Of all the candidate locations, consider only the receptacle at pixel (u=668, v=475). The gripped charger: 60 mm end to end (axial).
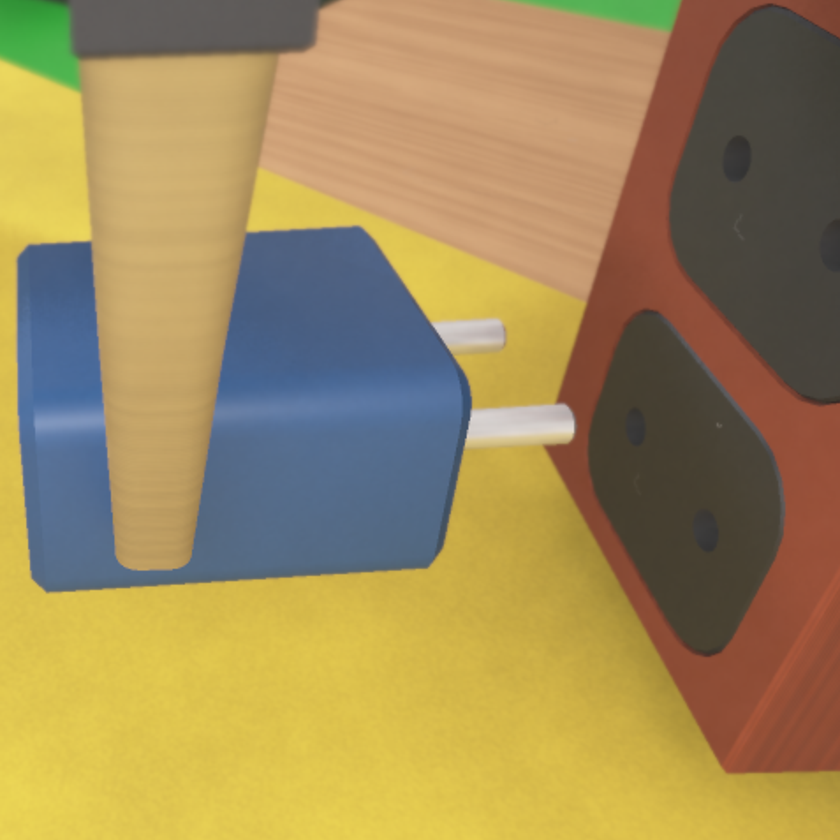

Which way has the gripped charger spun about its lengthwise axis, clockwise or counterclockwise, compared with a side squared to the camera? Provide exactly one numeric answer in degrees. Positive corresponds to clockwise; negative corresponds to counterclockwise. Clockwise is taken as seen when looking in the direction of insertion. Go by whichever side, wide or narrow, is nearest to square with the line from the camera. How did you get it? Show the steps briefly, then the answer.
Across its leading end, its midline runs from (529, 391) to (536, 361)
Square to the camera, that would run from (533, 394) to (531, 359)
So it's rolled about 35° clockwise
Final answer: 35
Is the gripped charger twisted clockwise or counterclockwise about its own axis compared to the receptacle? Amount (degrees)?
Counterclockwise, 4 degrees
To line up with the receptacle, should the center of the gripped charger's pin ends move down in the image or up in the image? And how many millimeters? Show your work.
Leading end at (532, 376), receptacle at (668, 475)
Gap along the axis ≈ 19.9 mm
Pushed straight in, it lands at (702, 371)
Its miss has a component of 102.9 px up in the image
Scale that way ≈ 8.25 px/mm
Offset = 102.9 / 8.25 = 12.5 mm
Final answer: Down, 12.5 mm
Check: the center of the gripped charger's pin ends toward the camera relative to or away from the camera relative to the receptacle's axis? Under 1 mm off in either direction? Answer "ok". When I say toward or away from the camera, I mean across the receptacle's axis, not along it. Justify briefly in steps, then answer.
Leading end at (532, 376), receptacle at (668, 475)
Gap along the axis ≈ 19.9 mm
Pushed straight in, it lands at (702, 371)
Its miss has a component of 40.6 px toward the camera
Scale that way ≈ 4.66 px/mm
Offset = 40.6 / 4.66 = 8.7 mm
Final answer: Toward
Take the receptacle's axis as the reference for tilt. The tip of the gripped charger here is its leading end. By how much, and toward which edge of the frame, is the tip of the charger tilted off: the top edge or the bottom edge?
2° toward the top edge
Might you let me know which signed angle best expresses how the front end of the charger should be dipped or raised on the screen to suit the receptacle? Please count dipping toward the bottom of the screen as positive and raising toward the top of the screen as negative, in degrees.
+2°
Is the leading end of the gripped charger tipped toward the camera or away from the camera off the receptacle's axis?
Away
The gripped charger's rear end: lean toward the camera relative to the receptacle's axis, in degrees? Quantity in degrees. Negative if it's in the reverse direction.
2
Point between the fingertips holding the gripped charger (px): (140, 416)
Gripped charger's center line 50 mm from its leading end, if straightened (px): (108, 389)
